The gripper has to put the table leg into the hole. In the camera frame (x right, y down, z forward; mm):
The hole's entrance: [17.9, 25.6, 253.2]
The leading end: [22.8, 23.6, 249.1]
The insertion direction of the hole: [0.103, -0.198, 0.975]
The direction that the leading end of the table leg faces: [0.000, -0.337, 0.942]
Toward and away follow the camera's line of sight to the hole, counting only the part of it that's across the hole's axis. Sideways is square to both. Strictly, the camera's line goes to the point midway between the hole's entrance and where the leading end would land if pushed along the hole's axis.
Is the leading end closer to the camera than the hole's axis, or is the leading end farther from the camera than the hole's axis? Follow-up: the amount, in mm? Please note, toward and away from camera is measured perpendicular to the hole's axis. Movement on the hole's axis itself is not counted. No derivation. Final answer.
Closer, 3.1 mm
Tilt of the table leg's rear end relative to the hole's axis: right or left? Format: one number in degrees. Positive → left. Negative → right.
-6
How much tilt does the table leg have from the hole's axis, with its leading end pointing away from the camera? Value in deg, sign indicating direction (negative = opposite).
-8
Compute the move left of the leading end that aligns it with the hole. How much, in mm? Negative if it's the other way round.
5.0
